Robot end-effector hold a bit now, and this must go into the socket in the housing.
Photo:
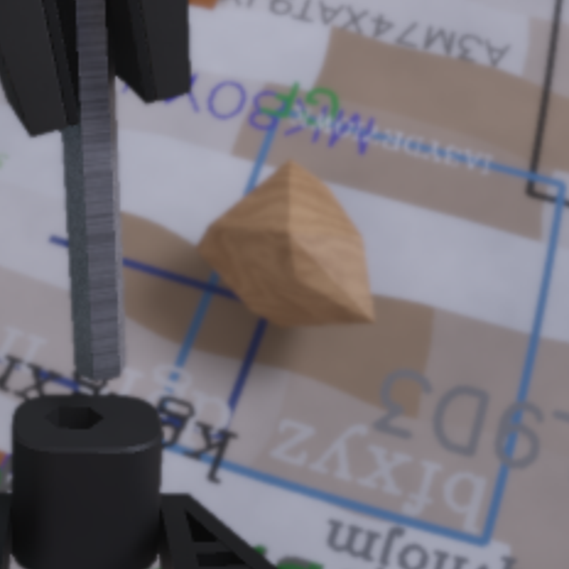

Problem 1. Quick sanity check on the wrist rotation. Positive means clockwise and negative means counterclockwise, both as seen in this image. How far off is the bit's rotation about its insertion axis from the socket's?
-15°

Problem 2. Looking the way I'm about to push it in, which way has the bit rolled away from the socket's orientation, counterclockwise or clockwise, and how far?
Counterclockwise, 15°.

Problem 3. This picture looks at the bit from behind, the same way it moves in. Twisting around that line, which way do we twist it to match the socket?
Clockwise.

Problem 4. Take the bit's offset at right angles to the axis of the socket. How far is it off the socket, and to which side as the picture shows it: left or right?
3.3 mm to the right

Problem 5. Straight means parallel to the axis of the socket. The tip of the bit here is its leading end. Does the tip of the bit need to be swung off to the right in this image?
No.

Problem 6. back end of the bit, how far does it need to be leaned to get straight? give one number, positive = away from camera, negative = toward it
+4°

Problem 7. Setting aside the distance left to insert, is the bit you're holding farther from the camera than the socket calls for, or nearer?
Farther

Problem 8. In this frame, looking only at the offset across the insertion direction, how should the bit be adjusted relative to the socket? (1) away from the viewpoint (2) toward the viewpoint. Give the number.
2

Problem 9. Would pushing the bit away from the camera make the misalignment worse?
Yes
